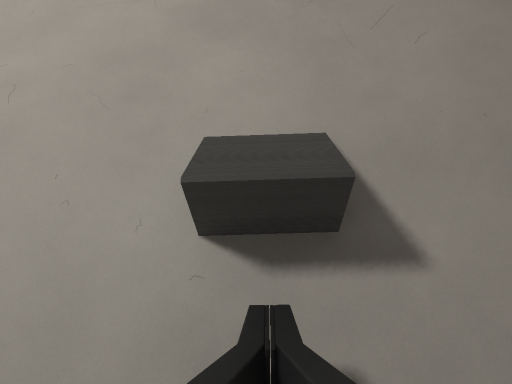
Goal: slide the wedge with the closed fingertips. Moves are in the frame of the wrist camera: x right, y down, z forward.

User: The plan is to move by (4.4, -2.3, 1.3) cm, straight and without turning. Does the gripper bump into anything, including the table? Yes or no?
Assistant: No

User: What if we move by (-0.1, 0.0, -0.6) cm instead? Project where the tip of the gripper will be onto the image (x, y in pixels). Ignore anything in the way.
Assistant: (266, 337)
